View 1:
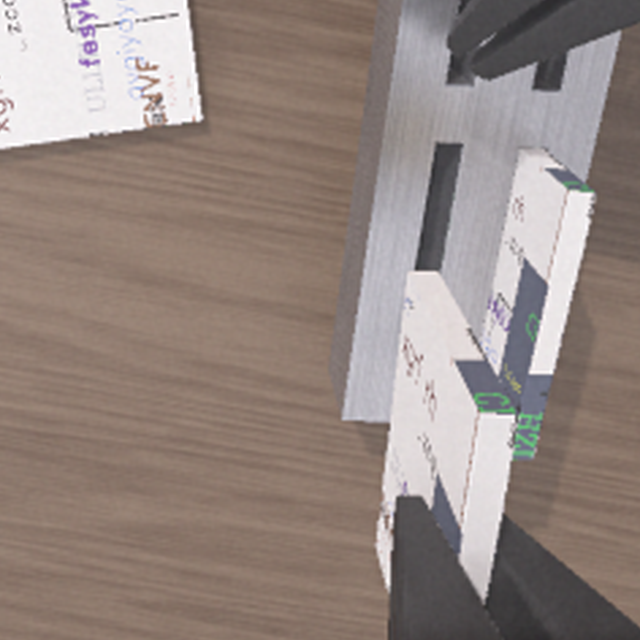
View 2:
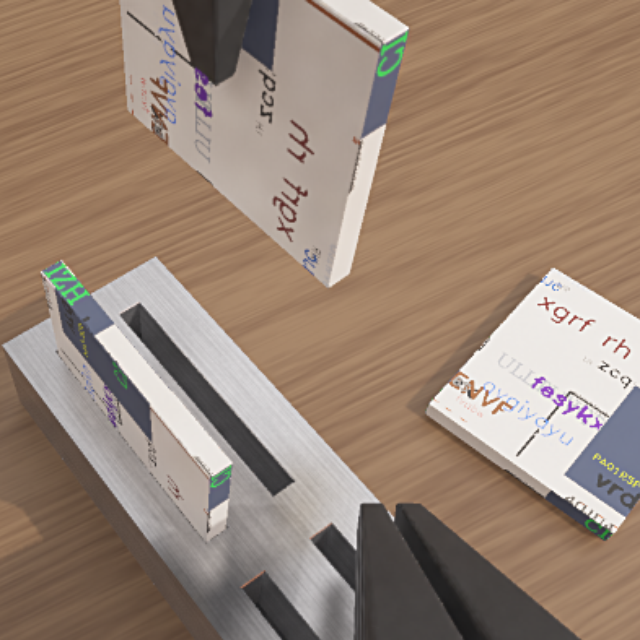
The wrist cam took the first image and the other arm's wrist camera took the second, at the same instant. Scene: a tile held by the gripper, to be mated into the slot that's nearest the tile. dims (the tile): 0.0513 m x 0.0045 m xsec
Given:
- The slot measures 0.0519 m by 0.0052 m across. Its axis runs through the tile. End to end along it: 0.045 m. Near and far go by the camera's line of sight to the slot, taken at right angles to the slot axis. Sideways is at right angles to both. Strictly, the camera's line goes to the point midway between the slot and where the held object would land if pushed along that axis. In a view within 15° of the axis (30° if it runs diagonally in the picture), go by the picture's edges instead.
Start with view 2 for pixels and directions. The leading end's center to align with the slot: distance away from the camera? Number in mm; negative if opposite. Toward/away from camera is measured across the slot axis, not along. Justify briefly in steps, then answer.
View 2: leading end at [231, 187], slot at [201, 392]
View 1: leading end at [404, 417], slot at [427, 273]
Let g be the gap along the axis, d the offset away from view 2's camera, and s the offset to the right in view 2
s ≈ 3.5 mm
In view 2 it looks 34.5 mm out along the axis: 0.5 g + 0.86 d - 0.02 s = 34.5
In view 1 it looks -14.5 mm across the axis (right is positive): -0.97 d - 0.25 s = -14.5
Solving: g = 45.0 mm, d = 14.0 mm
Answer: -14.0
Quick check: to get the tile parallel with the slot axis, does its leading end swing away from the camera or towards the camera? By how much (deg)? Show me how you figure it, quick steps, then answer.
Leading end at [231, 187]
20 mm back along its center line: [236, 92]
If it were straight, that would be at [236, 93]
The difference has a component of 0.9 px away from the camera
At about 4.71 px/mm, that's 0.9 / 4.71 = 0.2 mm
Its tail end leans asin(0.2 / 20) = 1° that way, so its leading end points towards the camera
Answer: away, 1°
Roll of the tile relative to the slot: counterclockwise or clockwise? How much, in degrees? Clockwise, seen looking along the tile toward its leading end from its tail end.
counterclockwise, 3°
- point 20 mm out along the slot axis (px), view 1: [450, 313]
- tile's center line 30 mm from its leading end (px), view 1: [444, 523]
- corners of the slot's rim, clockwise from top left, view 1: [436, 142], [463, 144], [419, 390], [394, 388]
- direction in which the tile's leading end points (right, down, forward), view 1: [0.02, -0.44, 0.90]
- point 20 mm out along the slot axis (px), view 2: [203, 337]
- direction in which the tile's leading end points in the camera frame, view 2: [0.03, 0.51, 0.86]
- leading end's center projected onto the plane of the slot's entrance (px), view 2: [221, 335]
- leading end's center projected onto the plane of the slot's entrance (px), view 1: [362, 310]
